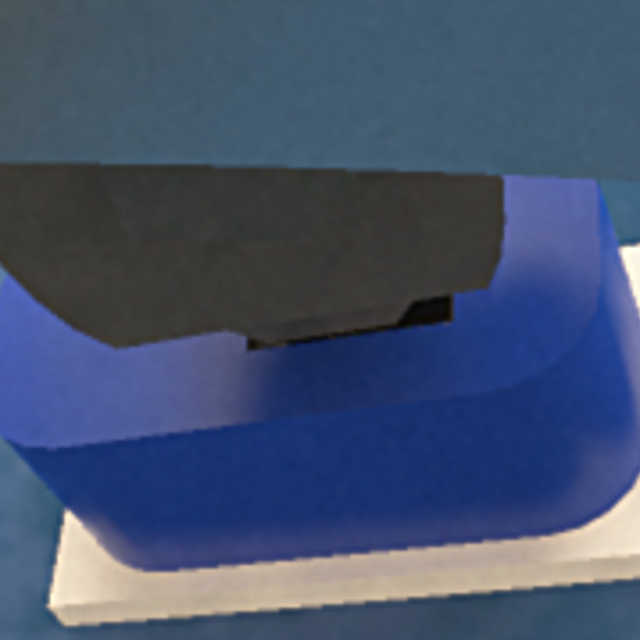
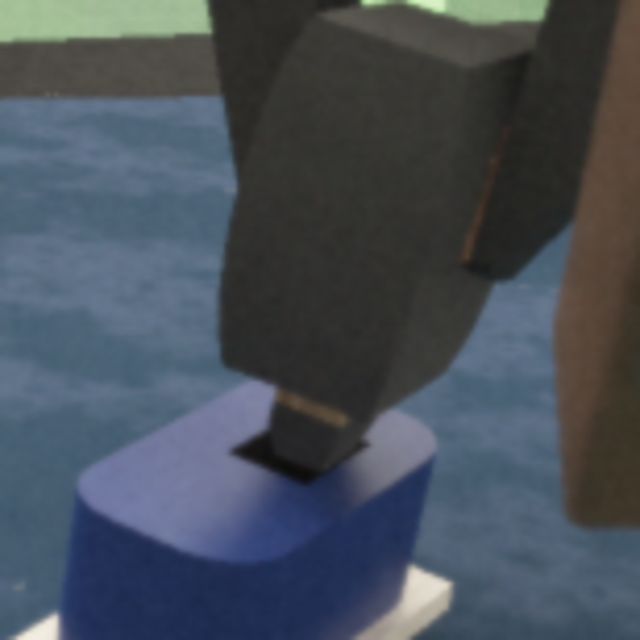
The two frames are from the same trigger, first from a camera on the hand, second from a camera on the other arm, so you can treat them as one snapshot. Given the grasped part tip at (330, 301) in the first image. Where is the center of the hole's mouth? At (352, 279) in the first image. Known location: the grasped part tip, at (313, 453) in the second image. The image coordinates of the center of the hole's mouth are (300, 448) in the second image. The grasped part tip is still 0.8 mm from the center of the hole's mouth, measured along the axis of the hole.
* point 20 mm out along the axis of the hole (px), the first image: (262, 115)
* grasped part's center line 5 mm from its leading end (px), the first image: (315, 264)
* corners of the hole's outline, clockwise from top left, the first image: (263, 244), (452, 213), (448, 318), (251, 346)
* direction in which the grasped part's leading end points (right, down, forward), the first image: [0.33, 0.46, 0.82]
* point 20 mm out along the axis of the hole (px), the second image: (329, 299)
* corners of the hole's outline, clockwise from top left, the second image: (230, 452), (296, 414), (368, 443), (304, 483)
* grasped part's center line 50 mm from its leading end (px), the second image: (425, 54)
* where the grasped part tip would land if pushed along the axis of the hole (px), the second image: (312, 458)
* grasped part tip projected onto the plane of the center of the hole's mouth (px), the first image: (333, 307)
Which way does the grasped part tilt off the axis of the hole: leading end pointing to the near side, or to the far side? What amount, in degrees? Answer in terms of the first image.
far side, 4°
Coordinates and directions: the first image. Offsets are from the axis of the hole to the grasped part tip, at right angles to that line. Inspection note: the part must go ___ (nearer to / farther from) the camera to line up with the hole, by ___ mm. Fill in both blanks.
Farther from, 2 mm
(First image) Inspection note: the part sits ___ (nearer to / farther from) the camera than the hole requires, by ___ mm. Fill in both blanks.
Nearer to, 2 mm
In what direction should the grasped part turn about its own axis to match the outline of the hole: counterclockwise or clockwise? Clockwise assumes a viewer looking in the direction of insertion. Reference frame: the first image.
clockwise
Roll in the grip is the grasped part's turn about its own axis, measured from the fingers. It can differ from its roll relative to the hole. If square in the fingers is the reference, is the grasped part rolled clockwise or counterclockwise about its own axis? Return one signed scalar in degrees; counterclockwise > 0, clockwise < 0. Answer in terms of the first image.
-2
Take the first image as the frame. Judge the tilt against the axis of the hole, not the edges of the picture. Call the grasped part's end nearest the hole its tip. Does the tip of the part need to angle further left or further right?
Further right
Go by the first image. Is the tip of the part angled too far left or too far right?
Too far left
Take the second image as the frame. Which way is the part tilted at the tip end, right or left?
Left
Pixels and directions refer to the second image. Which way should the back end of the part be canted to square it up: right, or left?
It should be canted left.
